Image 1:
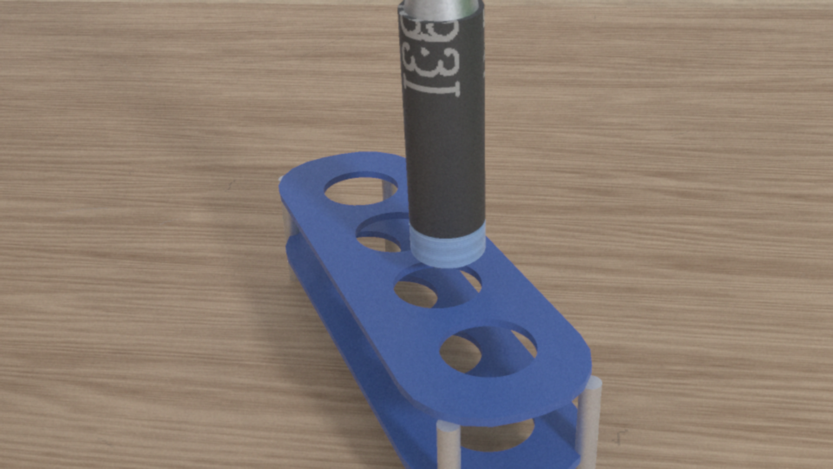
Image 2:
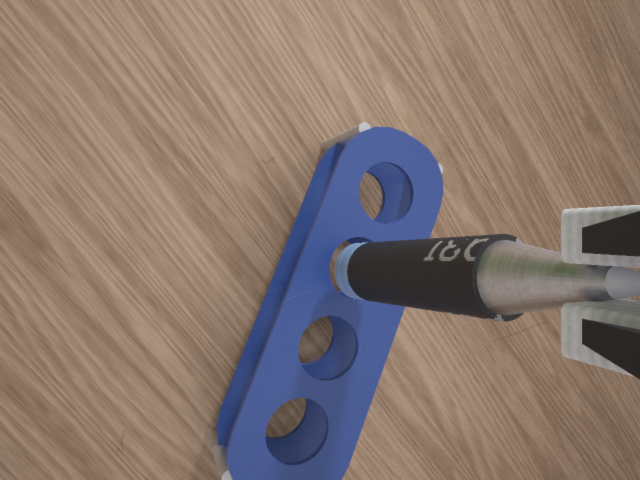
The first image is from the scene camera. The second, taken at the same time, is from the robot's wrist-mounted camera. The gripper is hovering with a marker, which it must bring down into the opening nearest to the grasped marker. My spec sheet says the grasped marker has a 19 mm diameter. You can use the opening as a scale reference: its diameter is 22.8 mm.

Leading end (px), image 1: (448, 249)
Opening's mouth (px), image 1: (437, 283)
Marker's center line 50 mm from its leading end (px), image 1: (442, 67)
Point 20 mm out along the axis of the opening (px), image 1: (435, 214)
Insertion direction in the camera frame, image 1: [0.03, 0.87, 0.49]
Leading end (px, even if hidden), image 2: (358, 270)
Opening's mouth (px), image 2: (358, 268)
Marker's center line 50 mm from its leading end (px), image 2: (460, 275)
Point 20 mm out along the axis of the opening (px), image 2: (386, 272)
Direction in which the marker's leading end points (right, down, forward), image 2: [-0.42, 0.05, 0.91]
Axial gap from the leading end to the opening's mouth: 8.3 mm
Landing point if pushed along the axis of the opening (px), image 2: (347, 269)
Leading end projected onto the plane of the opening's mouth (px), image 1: (448, 276)

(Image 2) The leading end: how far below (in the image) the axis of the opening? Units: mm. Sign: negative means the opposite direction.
+0.8

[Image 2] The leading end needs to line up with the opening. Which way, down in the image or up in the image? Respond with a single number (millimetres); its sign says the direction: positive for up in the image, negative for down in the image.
+0.8

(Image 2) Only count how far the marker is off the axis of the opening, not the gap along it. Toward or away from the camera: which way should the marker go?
Away from the camera

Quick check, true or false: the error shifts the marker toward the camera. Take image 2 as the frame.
True

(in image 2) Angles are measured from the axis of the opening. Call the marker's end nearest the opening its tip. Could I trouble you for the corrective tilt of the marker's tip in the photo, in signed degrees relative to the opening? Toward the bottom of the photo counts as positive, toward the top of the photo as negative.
-3°

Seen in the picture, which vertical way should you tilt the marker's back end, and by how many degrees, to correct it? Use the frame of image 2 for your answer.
Down, 3°

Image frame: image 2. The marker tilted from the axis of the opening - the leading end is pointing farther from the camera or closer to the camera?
Closer

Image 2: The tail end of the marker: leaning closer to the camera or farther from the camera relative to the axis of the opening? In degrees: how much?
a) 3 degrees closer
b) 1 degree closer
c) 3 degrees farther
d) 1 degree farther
c
